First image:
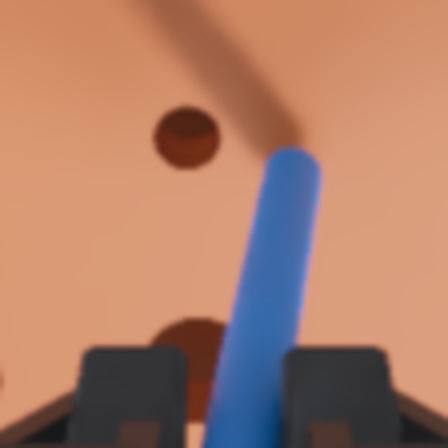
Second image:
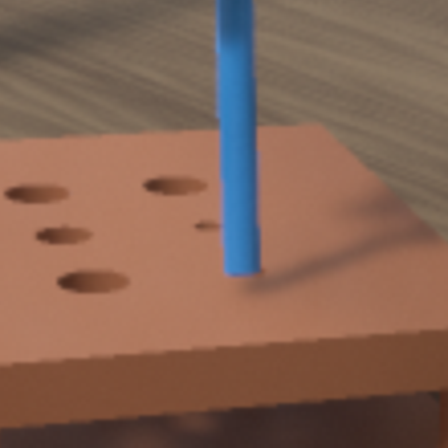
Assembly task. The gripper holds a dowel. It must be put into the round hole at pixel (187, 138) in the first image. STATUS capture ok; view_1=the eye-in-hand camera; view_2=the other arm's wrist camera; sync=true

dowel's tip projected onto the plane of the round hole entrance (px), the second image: [242, 292]
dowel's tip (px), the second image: [242, 271]
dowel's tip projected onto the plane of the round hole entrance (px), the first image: [292, 163]
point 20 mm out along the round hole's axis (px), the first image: [179, 247]
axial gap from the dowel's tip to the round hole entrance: 0.2 cm
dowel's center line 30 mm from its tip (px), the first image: [255, 372]
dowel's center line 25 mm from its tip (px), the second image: [235, 39]
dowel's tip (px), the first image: [292, 175]
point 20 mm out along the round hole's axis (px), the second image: [245, 95]

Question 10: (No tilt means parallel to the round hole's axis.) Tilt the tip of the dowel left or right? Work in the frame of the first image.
Left

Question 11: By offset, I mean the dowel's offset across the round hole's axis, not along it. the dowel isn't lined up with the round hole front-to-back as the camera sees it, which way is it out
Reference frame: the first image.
back, away from the camera

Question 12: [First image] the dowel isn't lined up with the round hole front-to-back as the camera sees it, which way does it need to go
forward, toward the camera
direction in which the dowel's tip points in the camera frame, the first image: [0.09, -0.18, 0.98]
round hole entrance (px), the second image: [244, 271]

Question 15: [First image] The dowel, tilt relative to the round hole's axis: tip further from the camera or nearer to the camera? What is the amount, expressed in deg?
nearer, 1°

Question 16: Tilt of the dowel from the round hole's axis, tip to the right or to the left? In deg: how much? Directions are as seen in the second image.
right, 2°

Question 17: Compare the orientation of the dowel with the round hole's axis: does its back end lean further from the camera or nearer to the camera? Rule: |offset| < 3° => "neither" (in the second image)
further
